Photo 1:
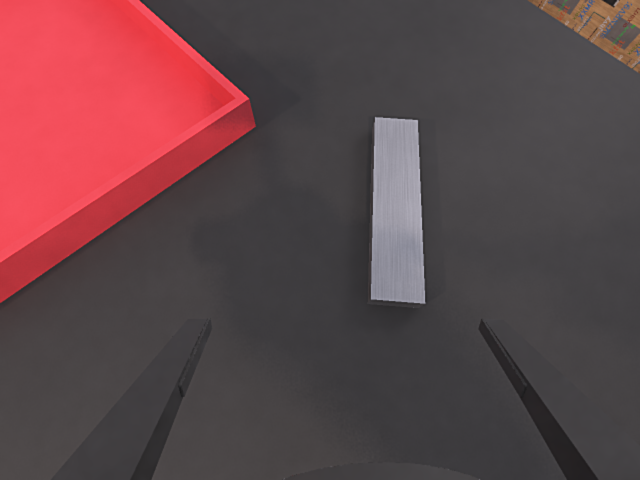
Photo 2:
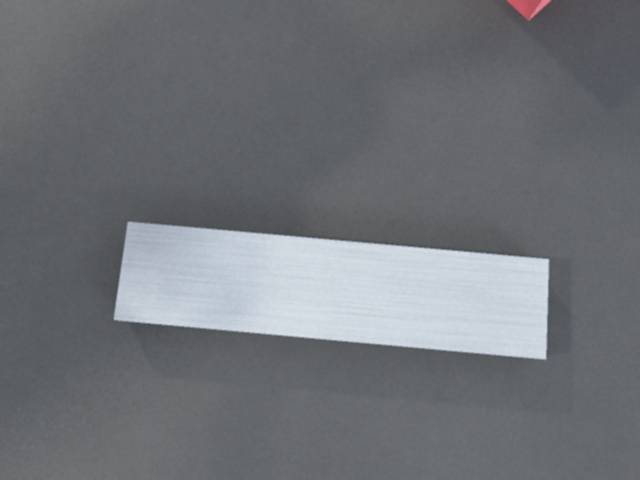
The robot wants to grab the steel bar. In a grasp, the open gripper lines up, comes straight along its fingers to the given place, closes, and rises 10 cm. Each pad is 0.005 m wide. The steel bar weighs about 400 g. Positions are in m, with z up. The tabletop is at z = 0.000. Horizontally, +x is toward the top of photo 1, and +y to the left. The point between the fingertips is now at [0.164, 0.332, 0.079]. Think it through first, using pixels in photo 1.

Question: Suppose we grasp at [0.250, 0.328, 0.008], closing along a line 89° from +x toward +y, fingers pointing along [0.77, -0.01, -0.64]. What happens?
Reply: Open fingertips: [266, 203] and [412, 205]
Their height above the table: 0.008 m
Way in: a finger hits the steel bar at [416, 215].
Answer: A finger hits the steel bar on the way in.
